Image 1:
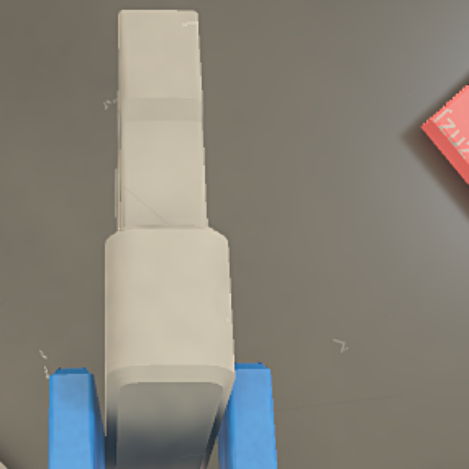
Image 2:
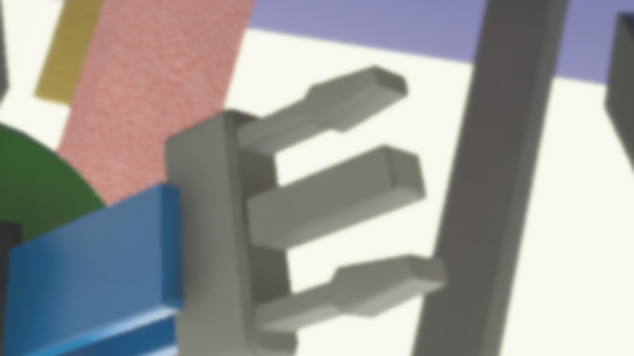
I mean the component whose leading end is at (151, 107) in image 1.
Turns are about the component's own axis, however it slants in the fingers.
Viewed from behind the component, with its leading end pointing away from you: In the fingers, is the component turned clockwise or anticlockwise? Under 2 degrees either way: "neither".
clockwise
